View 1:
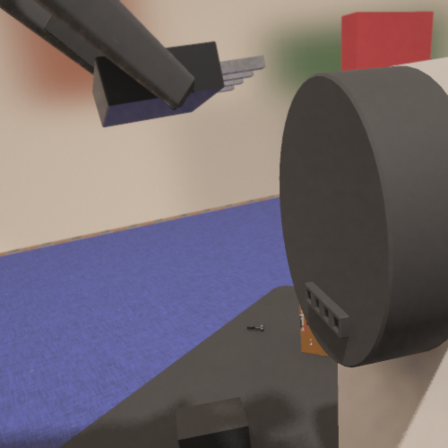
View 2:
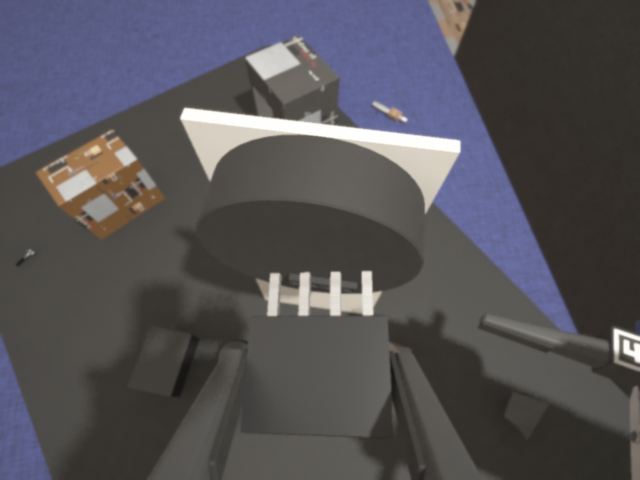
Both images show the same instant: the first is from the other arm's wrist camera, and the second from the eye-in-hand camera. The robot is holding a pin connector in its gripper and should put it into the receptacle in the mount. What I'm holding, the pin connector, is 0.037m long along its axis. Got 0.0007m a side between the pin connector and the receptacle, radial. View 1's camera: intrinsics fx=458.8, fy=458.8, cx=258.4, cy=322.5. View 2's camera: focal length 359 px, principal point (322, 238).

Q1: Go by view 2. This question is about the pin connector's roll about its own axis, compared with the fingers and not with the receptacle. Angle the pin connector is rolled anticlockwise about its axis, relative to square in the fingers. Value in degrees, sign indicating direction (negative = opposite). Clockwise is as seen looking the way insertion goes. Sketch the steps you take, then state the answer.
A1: Across its leading end, its midline runs from (271, 274) to (371, 272)
Square in the fingers, that would run from (270, 272) to (370, 274)
So it's rolled about 8° anticlockwise
=> 8
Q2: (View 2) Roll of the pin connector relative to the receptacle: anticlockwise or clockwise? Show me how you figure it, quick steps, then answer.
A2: Across its leading end, its midline runs from (271, 274) to (371, 272)
Matched to the receptacle, that would run from (270, 272) to (370, 274)
So it's rolled about 8° anticlockwise
=> Anticlockwise
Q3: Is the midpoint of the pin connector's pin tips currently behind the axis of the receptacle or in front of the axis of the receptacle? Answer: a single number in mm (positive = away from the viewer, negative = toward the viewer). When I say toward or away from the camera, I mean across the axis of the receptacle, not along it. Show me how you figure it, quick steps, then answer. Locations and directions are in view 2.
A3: View 2: leading end at (320, 273), receptacle at (322, 286)
View 1: leading end at (246, 74), receptacle at (320, 308)
Let g be the gap along the axis, d the offset away from view 2's camera, and s the offset to the right in view 2
s ≈ -1.2 mm
In view 2 it looks -3.3 mm out along the axis: 0.95 g + 0.3 d = -3.3
In view 1 it looks -62.2 mm across the axis (down is positive): 0.88 d + 0.48 s = -62.2
Solving: g = 18.6 mm, d = -70.0 mm
=> -70.0
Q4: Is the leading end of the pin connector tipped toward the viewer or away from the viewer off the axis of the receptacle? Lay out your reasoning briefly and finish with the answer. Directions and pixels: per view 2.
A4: If it were straight, the pin connector would be seen about 70° from end-on
It's seen about 74° from end-on
Its tail end leans 74 - 70 = 4° away from the viewer, so its leading end points toward the viewer
=> Toward
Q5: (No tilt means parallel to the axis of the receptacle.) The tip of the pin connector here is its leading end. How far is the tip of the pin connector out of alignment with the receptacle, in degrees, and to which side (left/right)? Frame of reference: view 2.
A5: 7 degrees, left
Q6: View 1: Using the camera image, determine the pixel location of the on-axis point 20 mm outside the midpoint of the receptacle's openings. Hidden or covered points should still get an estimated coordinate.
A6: (263, 320)
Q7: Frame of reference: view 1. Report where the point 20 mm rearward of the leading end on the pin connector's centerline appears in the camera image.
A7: (170, 86)
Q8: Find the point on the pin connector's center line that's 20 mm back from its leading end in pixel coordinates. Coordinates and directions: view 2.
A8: (319, 353)
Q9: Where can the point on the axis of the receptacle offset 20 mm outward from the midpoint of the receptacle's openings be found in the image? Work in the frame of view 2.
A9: (315, 330)
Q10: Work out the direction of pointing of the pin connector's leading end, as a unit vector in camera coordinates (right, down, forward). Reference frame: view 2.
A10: [0.02, -0.93, 0.37]
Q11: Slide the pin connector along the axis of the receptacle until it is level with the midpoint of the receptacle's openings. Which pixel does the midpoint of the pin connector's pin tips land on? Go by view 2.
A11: (330, 211)
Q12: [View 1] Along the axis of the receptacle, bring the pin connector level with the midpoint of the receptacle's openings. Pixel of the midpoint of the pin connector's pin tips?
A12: (315, 68)
